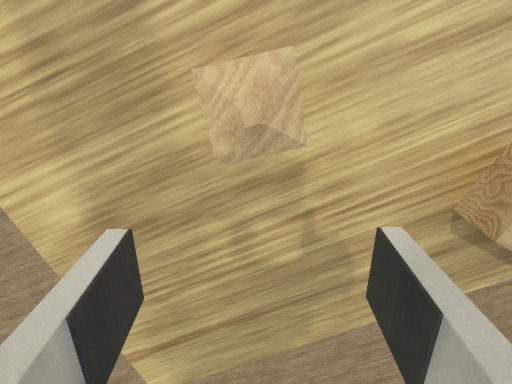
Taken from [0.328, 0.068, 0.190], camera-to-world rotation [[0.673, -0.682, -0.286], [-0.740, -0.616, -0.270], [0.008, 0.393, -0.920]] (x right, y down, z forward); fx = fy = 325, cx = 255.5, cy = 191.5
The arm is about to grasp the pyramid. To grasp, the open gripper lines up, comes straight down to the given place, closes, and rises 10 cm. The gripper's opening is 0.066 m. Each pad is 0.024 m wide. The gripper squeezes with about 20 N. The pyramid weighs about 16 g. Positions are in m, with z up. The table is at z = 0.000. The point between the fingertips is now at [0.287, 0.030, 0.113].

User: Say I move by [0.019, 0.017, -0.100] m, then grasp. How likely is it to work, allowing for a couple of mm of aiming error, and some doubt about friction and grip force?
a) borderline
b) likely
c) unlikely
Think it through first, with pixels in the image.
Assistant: Open fingertips: [192, 113] and [314, 113]
Their height above the table: 0.013 m
Way in: clear.
The fingers overlap it by 0.008 m from their tips.
They meet a corner or a slope.
That's too steep for friction to hold.
Answer: c
